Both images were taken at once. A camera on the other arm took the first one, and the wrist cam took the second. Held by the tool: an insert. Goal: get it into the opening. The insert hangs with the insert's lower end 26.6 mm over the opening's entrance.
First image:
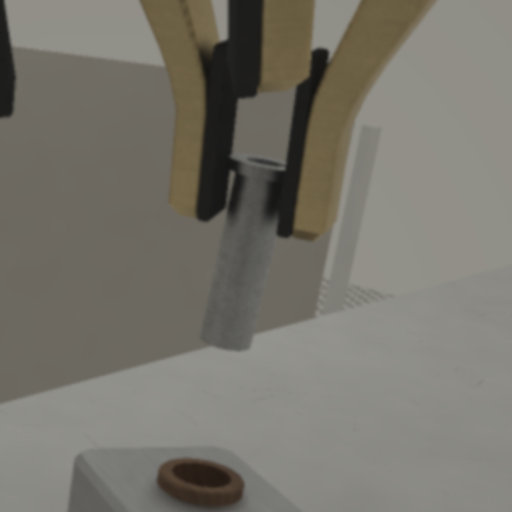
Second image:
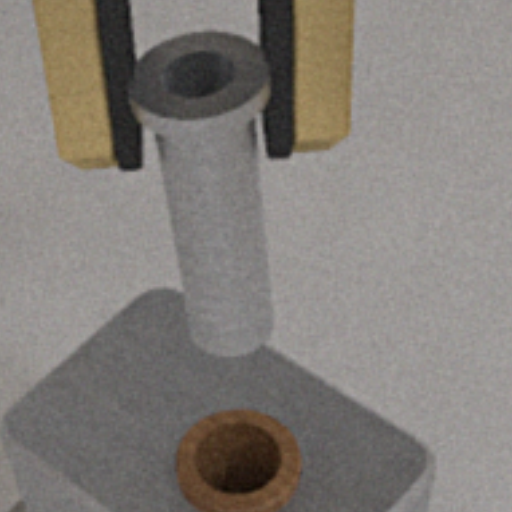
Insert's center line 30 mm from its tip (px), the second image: [201, 100]
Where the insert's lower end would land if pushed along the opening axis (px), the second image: [238, 457]
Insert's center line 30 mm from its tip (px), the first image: [262, 178]
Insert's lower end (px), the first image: [225, 341]
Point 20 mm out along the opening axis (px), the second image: [233, 362]
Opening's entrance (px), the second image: [237, 458]
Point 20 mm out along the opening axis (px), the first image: [219, 375]
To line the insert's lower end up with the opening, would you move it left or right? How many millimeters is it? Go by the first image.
0 mm
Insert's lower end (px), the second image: [231, 325]
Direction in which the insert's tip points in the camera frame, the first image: [-0.16, 0.92, 0.37]
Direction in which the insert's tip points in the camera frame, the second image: [0.13, 0.57, 0.81]
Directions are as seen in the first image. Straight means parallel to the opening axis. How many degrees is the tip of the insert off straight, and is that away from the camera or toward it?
3°, away from the camera
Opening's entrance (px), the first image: [201, 474]
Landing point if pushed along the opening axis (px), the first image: [201, 474]
